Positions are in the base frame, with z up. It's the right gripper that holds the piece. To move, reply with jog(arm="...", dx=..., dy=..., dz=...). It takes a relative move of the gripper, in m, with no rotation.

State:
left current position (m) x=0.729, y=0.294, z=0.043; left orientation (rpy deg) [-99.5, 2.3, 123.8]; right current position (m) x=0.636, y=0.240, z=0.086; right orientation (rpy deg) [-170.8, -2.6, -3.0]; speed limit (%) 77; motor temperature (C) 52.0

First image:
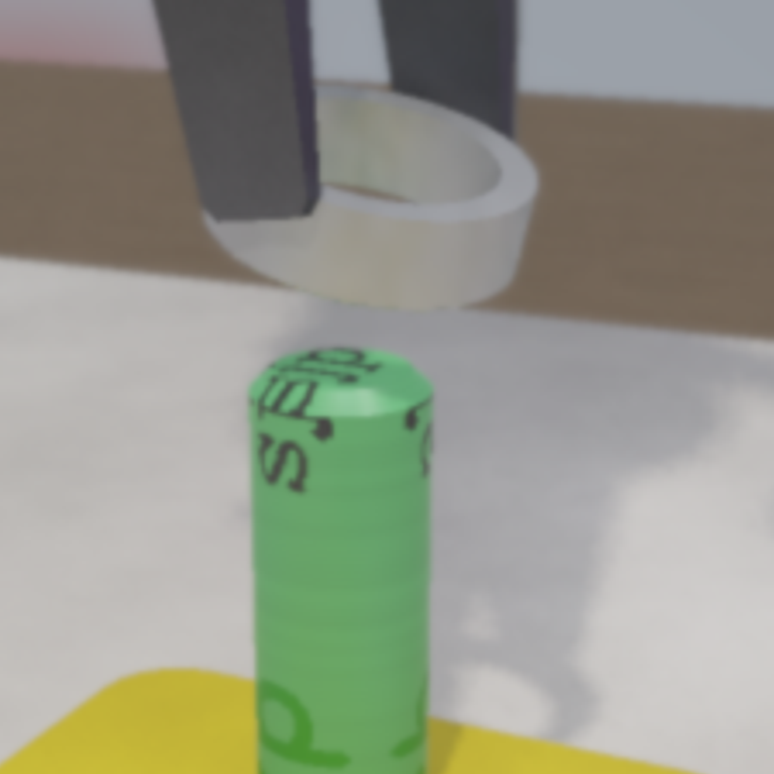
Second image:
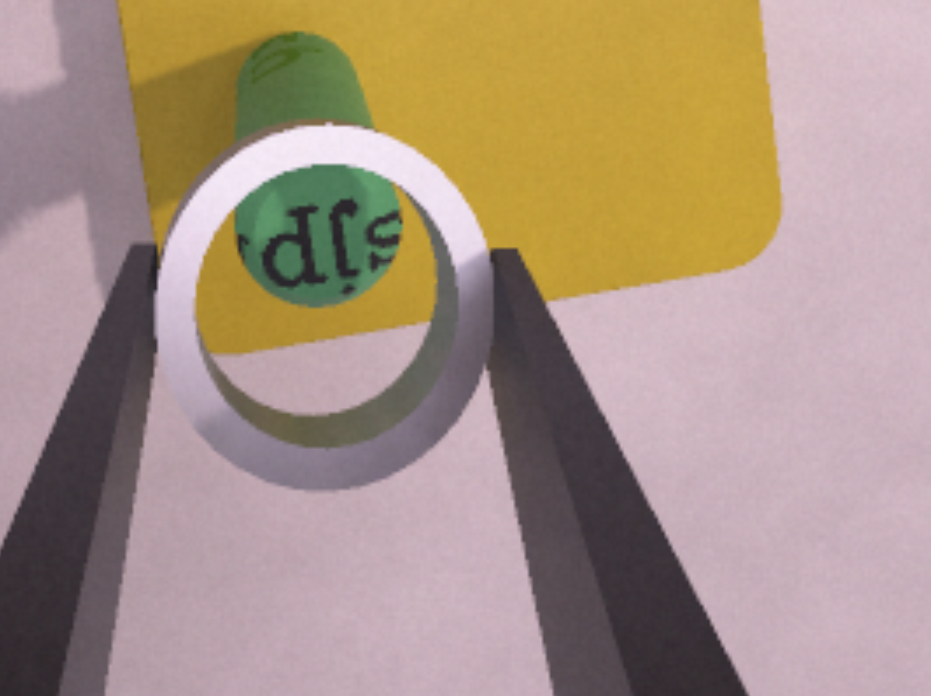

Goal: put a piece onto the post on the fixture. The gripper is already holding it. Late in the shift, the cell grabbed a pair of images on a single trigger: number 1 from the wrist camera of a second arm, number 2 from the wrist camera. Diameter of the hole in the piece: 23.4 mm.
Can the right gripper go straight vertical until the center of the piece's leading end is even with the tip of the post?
jog(arm="right", dx=0.000, dy=0.000, dz=-0.013)

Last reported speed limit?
77%
